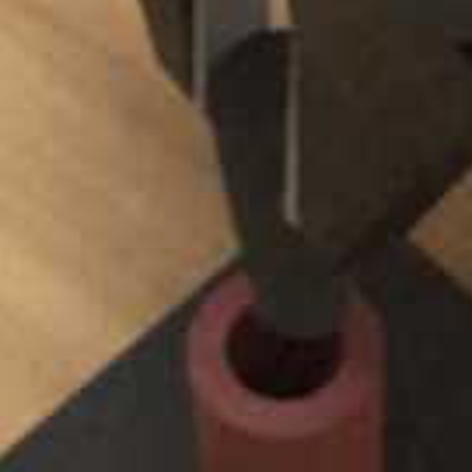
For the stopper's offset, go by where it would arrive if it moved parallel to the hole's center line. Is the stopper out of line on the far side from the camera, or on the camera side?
On the far side from the camera, 1.7 mm.
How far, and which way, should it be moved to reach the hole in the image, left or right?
2.3 mm left
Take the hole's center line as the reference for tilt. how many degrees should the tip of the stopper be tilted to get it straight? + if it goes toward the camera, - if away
-3°
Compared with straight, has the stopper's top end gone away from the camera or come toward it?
Away
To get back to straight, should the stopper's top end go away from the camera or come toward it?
Toward
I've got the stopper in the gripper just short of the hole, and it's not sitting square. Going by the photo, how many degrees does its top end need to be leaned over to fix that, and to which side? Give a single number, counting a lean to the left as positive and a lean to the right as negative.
-2°
